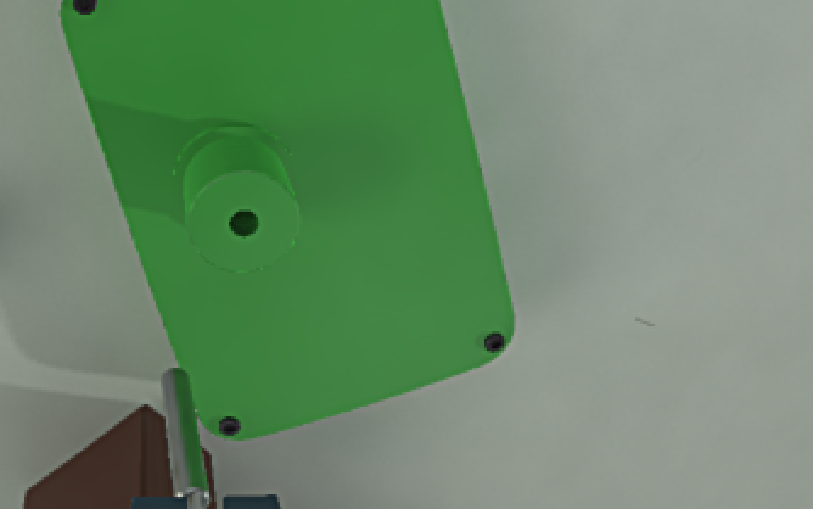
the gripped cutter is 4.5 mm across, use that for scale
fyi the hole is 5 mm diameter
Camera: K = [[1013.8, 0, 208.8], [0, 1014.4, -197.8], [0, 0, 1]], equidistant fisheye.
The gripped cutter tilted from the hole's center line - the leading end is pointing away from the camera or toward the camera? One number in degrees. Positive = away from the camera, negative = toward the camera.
-1.2
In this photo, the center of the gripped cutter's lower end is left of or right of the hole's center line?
Left
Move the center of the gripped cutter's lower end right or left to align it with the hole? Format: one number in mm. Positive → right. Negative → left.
+14.1
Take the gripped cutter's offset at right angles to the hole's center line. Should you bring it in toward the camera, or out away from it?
In toward the camera
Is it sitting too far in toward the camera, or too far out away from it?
Too far out away from it
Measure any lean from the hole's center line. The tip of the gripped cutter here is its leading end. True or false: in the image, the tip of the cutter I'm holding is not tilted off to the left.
False
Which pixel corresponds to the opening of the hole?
(244, 223)
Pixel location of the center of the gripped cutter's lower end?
(174, 378)
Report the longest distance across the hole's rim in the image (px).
30
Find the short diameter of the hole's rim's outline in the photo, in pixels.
26
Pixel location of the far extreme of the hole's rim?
(245, 236)
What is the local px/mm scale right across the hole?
6.0
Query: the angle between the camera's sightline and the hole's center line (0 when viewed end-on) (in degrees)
24.1
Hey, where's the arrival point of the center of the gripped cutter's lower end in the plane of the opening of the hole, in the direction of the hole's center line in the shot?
(172, 323)
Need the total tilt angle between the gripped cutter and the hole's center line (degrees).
2.8
